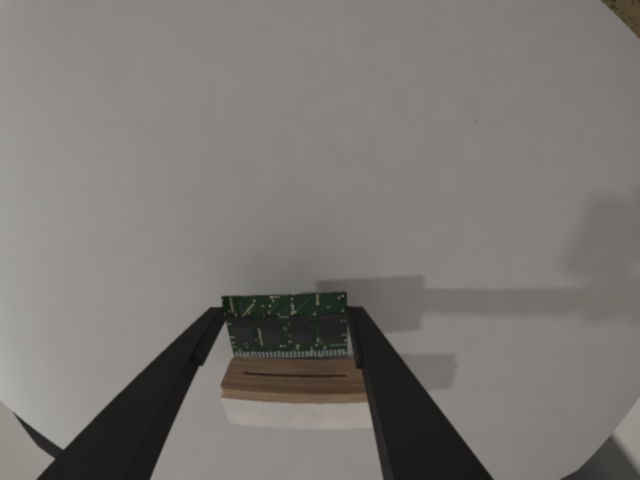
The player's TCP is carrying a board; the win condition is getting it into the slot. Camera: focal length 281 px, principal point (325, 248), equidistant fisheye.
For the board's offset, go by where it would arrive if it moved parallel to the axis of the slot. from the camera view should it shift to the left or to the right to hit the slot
to the right
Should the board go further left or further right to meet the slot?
right
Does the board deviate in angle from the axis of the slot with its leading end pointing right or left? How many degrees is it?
right, 2°
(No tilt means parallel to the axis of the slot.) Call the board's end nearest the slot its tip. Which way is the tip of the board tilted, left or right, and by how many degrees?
Right, 2 degrees
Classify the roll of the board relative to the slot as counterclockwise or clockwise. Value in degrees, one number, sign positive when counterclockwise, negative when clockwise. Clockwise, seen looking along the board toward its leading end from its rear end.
2
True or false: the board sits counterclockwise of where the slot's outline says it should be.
True.
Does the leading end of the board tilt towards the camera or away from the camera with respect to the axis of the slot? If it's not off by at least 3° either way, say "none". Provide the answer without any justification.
none
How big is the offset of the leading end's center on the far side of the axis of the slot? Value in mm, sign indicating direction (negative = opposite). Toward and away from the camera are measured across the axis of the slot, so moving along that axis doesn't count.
-7.4
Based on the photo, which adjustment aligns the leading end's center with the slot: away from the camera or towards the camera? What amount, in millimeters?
away, 7.4 mm
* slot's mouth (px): (294, 374)
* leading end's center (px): (289, 356)
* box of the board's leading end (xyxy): [235, 353, 345, 357]
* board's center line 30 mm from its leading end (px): (283, 305)
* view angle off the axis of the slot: 47°
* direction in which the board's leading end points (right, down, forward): [0.04, 0.96, 0.28]
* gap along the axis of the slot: 19.8 mm
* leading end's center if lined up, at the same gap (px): (292, 347)
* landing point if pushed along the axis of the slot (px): (292, 384)
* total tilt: 2°
